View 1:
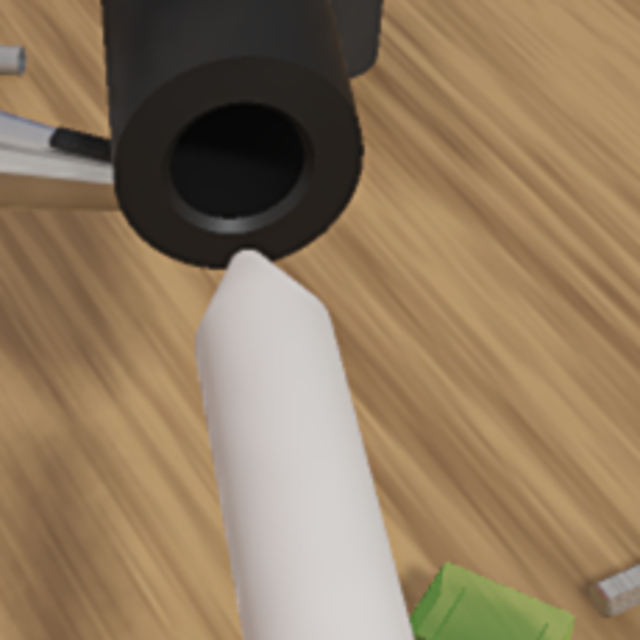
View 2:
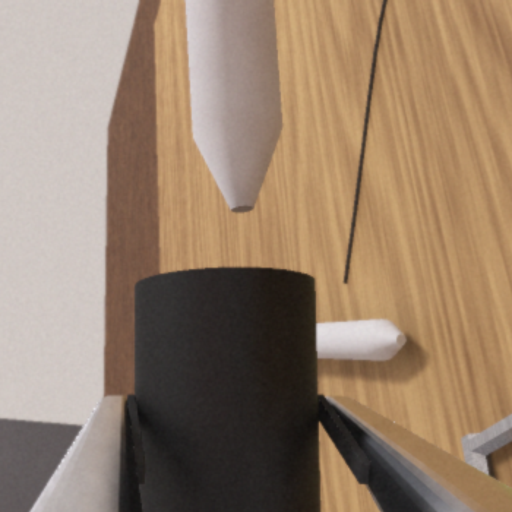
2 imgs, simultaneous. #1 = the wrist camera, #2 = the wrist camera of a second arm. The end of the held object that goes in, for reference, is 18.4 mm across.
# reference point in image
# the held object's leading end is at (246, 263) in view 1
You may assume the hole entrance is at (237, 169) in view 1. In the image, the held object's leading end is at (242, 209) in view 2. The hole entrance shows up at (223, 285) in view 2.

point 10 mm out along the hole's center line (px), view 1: (244, 213)
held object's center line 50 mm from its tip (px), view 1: (301, 520)
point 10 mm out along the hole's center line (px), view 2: (222, 236)
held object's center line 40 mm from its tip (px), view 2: (230, 25)
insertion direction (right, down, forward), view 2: [0.00, 1.00, -0.09]
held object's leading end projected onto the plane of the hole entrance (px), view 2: (243, 285)
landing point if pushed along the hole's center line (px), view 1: (236, 194)
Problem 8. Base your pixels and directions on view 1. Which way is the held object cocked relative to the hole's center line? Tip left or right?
left
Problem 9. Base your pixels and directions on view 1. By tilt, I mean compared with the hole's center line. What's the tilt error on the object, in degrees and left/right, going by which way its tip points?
2° left
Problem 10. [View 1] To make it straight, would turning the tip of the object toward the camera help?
Yes
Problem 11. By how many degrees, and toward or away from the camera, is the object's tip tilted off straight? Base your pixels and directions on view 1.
2 degrees, away from the camera.
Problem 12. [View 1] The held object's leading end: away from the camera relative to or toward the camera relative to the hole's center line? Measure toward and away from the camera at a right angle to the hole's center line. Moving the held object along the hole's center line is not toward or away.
away
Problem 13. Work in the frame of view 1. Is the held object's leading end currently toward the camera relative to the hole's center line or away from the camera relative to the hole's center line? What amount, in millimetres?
away, 4.1 mm
